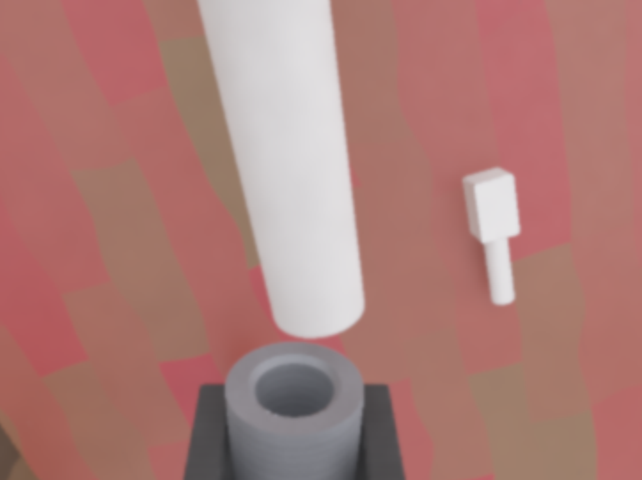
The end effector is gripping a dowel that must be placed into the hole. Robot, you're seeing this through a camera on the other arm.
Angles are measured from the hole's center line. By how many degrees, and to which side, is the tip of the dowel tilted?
10° to the right
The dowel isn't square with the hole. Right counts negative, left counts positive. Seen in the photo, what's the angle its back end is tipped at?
10°
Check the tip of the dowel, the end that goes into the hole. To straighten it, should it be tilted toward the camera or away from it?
Toward the camera
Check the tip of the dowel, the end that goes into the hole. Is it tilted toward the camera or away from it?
Away from it
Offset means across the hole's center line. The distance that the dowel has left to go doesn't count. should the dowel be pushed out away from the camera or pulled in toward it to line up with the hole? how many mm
pushed out away from the camera, 3.9 mm
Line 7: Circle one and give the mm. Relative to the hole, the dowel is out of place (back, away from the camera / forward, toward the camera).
Forward, toward the camera, 3.9 mm
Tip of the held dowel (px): [318, 308]
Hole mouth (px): [294, 383]
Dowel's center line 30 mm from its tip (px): [279, 89]
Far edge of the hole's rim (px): [295, 358]
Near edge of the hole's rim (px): [293, 412]
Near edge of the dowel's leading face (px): [319, 336]
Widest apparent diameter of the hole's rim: 80 px
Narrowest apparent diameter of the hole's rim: 54 px
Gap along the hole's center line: 17.9 mm
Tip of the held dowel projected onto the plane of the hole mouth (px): [315, 400]
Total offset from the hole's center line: 5.3 mm
